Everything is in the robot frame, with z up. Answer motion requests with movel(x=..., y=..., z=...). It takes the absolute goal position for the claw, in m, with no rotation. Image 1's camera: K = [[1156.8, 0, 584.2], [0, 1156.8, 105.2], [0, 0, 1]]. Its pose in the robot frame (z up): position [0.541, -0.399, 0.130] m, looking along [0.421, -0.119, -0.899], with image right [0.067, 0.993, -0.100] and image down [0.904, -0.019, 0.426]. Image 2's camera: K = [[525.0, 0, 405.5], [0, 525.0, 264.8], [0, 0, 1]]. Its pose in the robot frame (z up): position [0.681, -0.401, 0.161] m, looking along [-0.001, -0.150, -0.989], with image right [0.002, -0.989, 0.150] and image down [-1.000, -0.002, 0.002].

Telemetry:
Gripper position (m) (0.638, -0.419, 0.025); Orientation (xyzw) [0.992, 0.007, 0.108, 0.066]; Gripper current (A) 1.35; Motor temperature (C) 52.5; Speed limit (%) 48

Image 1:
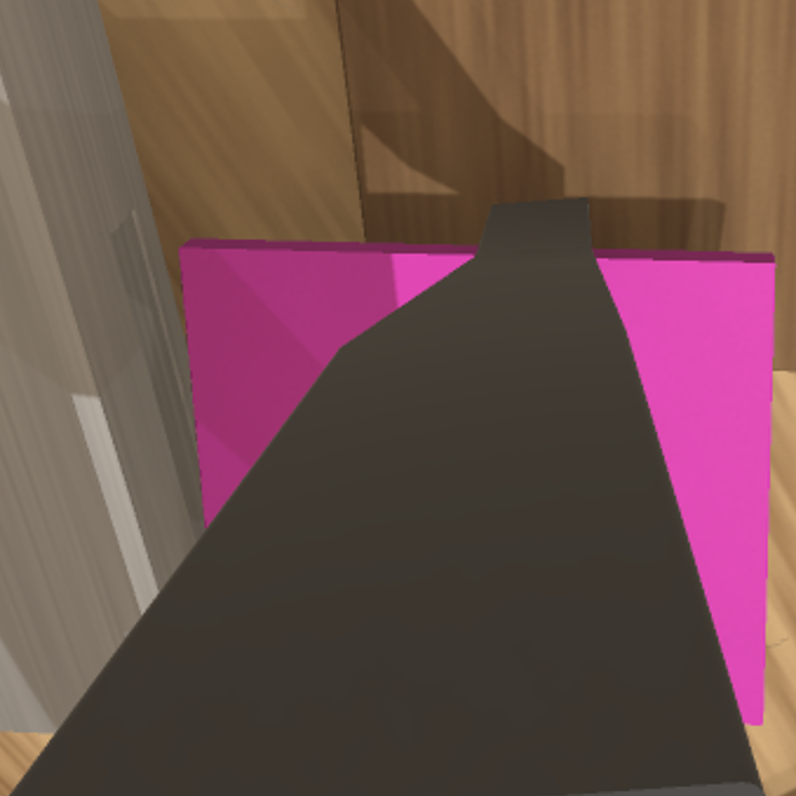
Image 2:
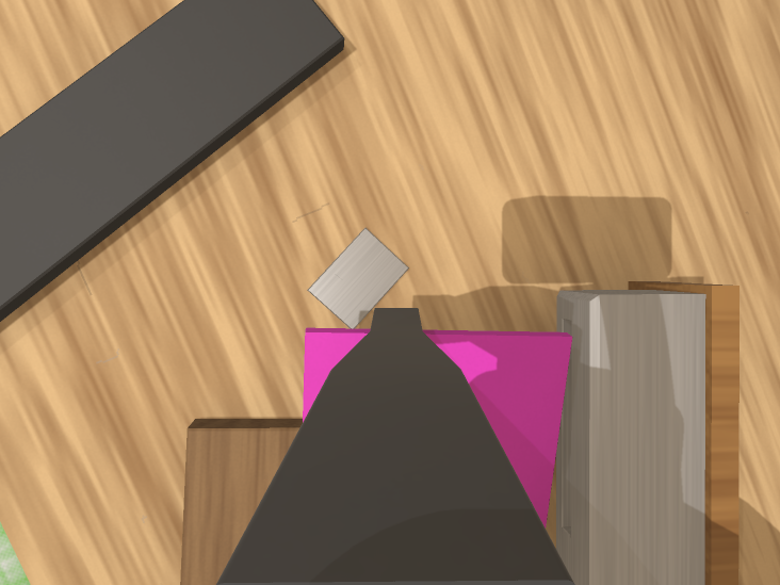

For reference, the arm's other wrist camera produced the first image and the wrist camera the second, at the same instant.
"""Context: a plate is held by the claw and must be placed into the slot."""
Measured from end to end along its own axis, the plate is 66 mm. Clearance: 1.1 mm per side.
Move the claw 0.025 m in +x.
movel(x=0.663, y=-0.419, z=0.025)
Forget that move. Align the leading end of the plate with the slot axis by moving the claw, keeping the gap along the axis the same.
movel(x=0.638, y=-0.419, z=0.017)
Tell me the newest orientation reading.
[0.992, 0.007, 0.108, 0.066]
